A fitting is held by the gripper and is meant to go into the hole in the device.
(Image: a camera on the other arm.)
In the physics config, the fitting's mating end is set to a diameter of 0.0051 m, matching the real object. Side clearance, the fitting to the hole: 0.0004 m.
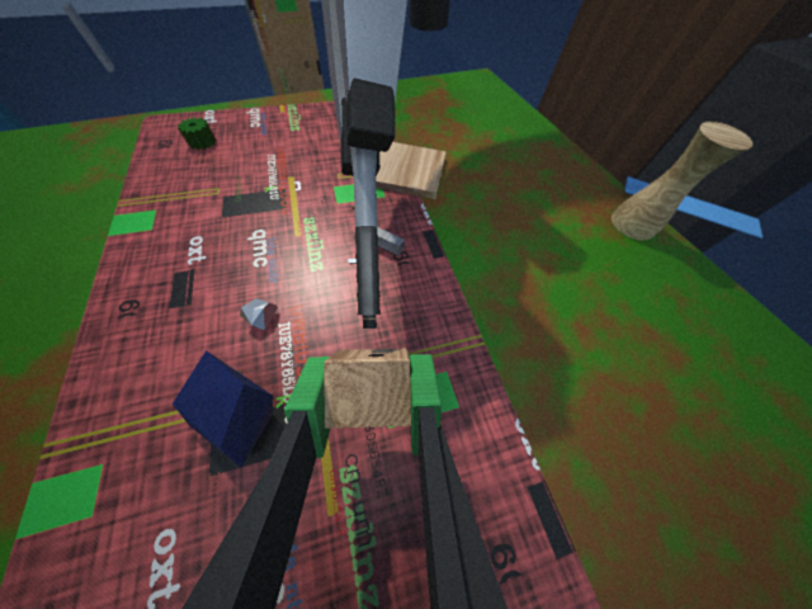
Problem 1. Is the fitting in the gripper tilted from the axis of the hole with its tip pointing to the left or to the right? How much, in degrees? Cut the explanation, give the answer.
1 degree right
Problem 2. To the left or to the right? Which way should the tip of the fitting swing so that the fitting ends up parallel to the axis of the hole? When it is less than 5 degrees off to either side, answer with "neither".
neither
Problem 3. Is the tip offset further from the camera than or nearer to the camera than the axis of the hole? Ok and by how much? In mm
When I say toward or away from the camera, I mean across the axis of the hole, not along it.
Hard to tell from this view: probably between 1.0 mm nearer and 10.0 mm further. A closer look or another angle would help.
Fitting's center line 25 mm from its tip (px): (367, 261)
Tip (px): (369, 328)
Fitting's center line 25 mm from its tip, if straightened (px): (368, 261)
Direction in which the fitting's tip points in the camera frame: [0.04, 1.00, -0.02]
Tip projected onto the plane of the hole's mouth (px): (370, 354)
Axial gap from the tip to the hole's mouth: 9.8 mm
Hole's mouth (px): (376, 355)
